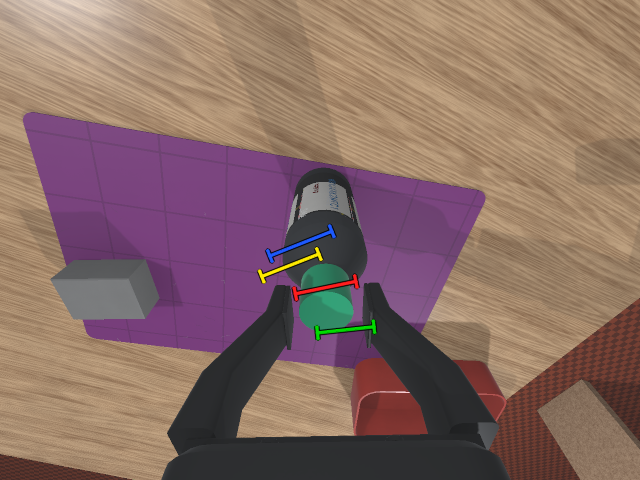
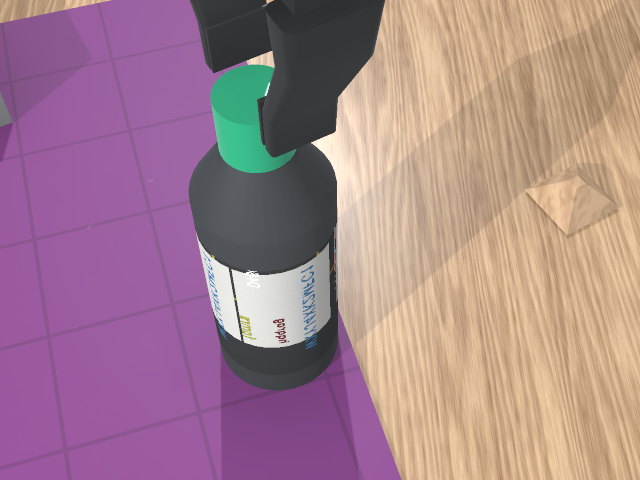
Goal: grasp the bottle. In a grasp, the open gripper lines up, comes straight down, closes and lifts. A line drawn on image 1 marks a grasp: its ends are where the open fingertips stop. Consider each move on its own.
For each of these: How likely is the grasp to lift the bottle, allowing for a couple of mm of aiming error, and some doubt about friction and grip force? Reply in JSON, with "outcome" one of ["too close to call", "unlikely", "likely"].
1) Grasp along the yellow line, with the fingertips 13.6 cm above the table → {"outcome": "unlikely"}
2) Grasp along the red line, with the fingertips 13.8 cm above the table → {"outcome": "likely"}
